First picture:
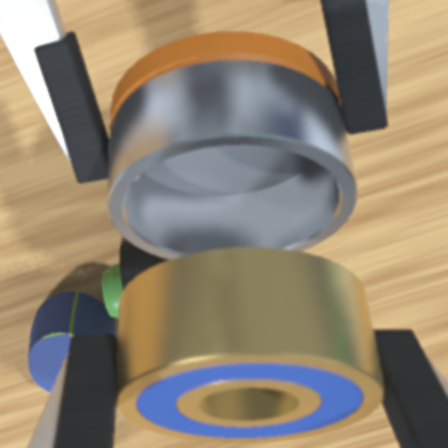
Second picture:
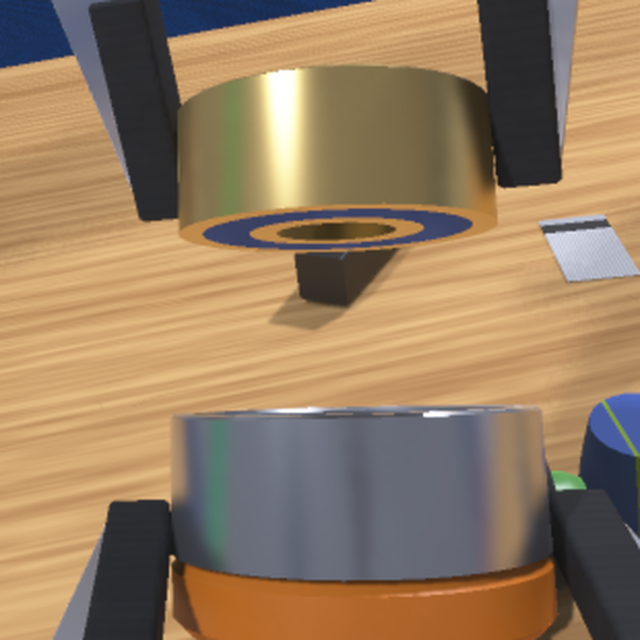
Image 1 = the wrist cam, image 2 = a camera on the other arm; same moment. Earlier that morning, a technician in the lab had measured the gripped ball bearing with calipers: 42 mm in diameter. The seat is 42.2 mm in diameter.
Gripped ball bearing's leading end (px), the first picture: [241, 307]
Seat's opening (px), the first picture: [231, 209]
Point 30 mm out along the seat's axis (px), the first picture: [242, 358]
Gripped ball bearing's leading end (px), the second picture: [336, 231]
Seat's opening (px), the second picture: [351, 409]
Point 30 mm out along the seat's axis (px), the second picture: [341, 192]
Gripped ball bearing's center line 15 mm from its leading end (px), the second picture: [331, 122]
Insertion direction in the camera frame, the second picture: [0.02, 0.98, -0.19]
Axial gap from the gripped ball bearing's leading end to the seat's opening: 23.4 mm
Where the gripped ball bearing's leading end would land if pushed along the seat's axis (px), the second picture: [344, 411]
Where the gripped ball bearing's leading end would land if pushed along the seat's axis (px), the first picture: [232, 191]
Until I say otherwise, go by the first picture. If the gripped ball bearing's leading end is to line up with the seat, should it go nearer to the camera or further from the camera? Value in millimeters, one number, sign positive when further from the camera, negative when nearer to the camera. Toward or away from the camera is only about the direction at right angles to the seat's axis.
6.6
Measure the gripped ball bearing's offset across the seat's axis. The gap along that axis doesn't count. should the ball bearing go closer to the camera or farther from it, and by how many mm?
farther from the camera, 6.6 mm
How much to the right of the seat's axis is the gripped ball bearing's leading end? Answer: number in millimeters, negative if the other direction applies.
0.4
